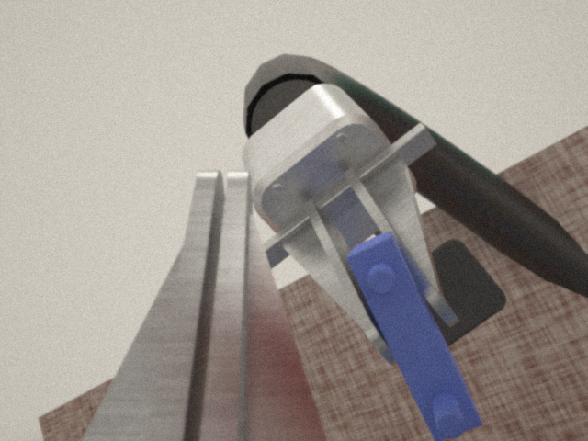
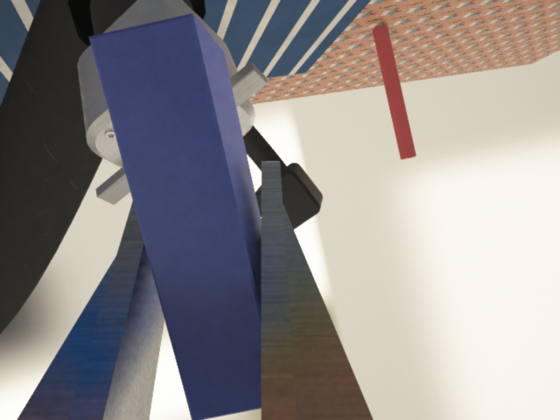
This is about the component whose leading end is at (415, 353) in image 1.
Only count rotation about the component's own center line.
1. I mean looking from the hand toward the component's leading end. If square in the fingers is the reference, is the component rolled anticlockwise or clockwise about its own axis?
Anticlockwise
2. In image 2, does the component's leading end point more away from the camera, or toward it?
Away
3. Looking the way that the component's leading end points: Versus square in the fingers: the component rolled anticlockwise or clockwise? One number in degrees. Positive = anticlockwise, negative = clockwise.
11.4
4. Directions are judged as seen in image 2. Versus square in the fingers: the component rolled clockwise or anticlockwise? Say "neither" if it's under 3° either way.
Anticlockwise
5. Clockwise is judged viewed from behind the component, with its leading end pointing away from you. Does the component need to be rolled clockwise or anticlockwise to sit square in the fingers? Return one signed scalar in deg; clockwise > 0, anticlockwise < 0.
11.4
